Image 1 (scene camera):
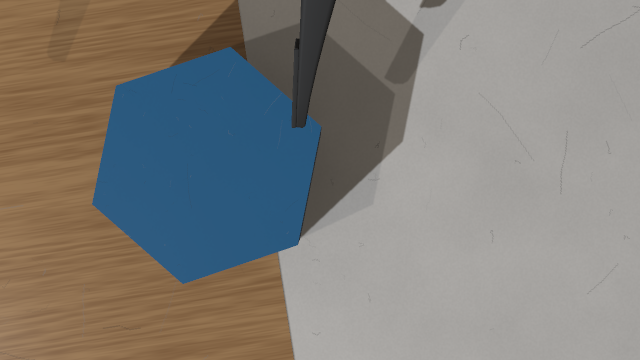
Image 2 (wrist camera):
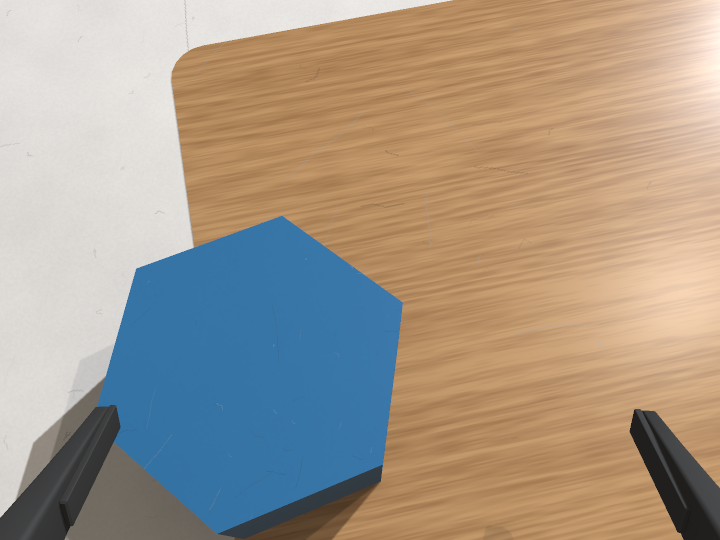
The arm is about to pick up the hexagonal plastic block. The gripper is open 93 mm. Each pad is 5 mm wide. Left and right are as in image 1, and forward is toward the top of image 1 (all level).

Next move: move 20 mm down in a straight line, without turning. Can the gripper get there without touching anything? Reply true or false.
false
